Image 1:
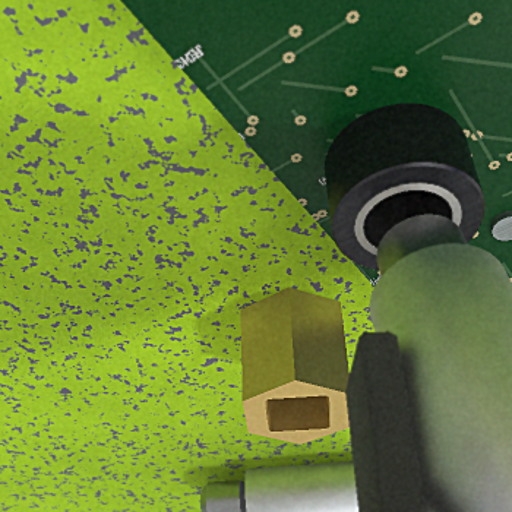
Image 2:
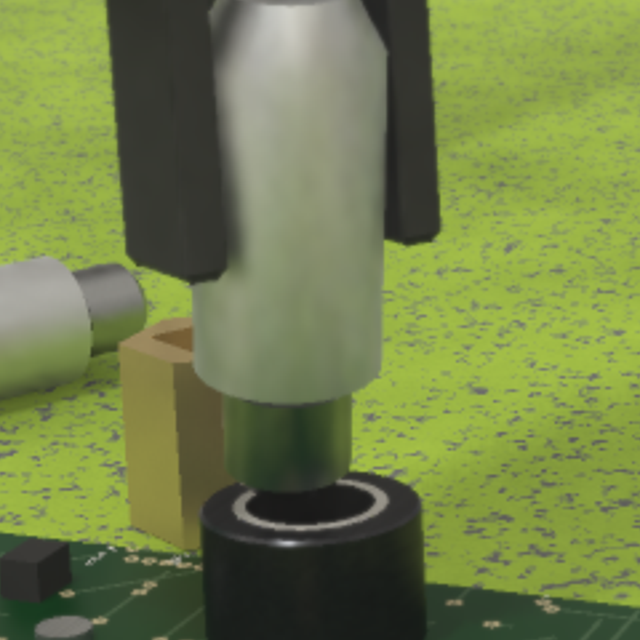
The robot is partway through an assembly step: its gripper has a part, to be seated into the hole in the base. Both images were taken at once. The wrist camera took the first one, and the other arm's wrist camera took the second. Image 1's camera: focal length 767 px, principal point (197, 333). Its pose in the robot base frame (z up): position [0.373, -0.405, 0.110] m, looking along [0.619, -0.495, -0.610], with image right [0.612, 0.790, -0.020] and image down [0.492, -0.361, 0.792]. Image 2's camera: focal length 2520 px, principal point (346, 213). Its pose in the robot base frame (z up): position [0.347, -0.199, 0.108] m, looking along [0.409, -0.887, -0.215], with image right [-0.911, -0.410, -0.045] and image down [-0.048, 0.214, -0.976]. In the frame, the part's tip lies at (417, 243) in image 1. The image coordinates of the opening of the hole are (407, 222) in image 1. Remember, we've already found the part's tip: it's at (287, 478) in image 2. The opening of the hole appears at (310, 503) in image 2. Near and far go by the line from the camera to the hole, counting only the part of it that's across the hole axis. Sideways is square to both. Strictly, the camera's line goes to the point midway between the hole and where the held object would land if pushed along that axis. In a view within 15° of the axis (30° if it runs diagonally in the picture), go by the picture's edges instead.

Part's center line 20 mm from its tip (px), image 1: (448, 325)
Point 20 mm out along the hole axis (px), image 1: (427, 319)
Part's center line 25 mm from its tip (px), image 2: (288, 267)
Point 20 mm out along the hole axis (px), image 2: (301, 325)
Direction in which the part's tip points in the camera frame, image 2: [-0.01, 0.93, 0.37]
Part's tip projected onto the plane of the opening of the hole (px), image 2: (288, 501)
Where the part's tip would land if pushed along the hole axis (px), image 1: (414, 231)
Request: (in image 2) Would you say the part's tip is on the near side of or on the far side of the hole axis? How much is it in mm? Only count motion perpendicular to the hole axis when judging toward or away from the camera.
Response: 1.1 mm to the far side
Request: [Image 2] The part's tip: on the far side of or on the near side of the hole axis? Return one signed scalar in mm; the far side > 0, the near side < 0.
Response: +1.1
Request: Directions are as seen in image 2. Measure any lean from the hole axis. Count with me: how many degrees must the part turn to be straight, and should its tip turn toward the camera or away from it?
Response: 10 degrees, toward the camera.
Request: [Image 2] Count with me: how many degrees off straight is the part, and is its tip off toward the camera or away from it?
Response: 10 degrees, away from the camera.
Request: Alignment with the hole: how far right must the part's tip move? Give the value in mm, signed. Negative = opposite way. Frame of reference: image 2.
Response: +2.3
